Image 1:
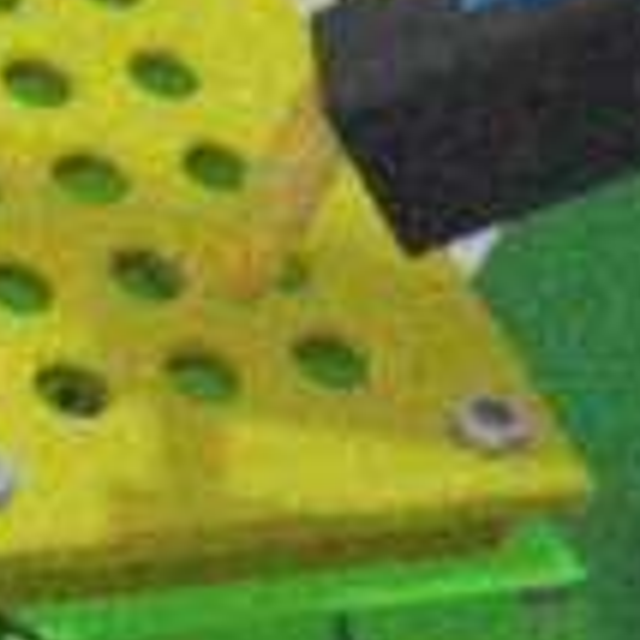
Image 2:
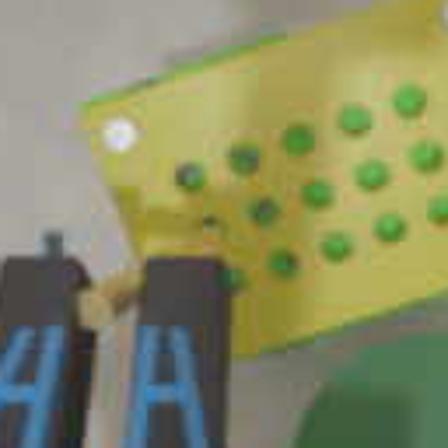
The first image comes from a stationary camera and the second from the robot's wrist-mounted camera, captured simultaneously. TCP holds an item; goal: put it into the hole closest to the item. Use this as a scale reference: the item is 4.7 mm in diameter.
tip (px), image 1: [233, 277]
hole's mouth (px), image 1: [206, 371]
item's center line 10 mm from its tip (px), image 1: [282, 191]
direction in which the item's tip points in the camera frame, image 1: [-0.37, 0.52, 0.77]
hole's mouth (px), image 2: [210, 232]
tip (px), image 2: [210, 240]
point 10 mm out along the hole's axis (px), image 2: [202, 246]
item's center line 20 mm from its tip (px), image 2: [151, 275]
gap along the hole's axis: 7.2 mm
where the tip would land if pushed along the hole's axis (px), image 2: [215, 230]
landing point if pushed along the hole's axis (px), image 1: [201, 361]
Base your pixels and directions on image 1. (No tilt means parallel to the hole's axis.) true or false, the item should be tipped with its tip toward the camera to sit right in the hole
true
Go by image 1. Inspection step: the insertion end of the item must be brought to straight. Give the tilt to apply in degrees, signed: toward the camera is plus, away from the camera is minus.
15°
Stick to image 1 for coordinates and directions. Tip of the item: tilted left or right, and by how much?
Left by 5°
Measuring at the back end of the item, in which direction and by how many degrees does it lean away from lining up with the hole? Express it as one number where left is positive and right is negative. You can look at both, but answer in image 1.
-5°
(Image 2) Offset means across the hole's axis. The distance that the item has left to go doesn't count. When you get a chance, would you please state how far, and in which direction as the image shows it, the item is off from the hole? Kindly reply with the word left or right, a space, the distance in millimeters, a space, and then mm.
right 0.8 mm
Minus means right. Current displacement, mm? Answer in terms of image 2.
-0.8 mm
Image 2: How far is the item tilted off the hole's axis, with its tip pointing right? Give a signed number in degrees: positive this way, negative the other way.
+16
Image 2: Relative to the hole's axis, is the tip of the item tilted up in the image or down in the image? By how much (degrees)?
0°
